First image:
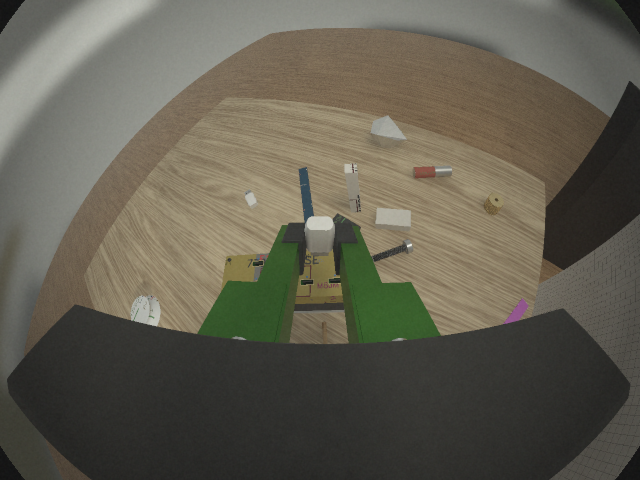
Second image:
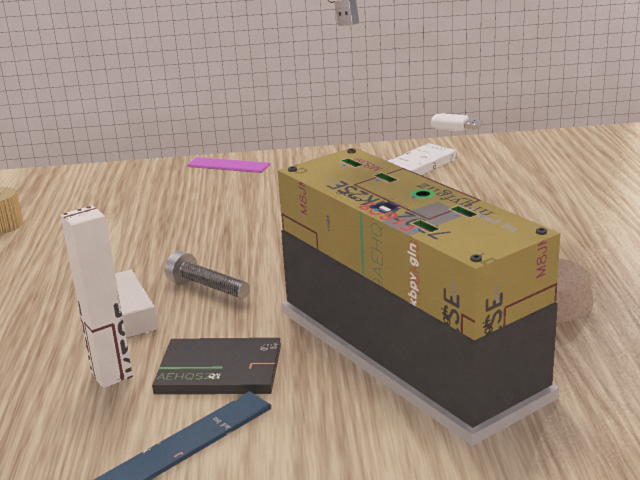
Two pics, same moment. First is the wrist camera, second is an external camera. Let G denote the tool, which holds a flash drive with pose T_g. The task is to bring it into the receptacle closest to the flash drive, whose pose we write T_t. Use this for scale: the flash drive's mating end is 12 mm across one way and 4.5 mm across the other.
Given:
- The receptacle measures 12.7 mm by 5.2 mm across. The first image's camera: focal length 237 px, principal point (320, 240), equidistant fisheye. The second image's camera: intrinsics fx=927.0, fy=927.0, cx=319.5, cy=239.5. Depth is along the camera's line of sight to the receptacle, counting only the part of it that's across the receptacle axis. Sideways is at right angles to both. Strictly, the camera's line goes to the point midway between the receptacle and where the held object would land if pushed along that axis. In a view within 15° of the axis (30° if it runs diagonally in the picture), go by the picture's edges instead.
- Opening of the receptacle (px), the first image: (335, 280)
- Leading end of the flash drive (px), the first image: (319, 252)
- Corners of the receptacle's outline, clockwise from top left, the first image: (328, 278), (341, 277), (341, 283), (328, 283)
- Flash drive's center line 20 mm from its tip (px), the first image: (319, 239)
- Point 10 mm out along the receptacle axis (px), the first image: (333, 277)
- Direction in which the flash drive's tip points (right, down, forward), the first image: [0.00, 0.44, 0.90]
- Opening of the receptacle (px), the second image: (351, 162)
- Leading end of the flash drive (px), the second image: (348, 24)
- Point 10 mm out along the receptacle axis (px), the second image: (351, 144)
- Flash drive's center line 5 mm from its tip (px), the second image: (347, 14)
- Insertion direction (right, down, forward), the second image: [0.06, 0.90, 0.44]
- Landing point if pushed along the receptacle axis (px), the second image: (354, 162)
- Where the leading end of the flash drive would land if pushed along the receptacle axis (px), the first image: (334, 281)
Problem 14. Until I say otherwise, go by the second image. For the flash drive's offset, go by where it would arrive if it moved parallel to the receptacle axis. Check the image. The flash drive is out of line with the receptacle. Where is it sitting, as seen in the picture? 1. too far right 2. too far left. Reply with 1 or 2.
1
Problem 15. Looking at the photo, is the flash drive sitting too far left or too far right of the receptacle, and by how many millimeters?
Too far right, 1.4 mm
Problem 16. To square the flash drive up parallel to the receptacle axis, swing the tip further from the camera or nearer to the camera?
Further
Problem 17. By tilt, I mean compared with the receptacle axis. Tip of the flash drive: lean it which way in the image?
Left
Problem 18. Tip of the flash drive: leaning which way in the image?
Right
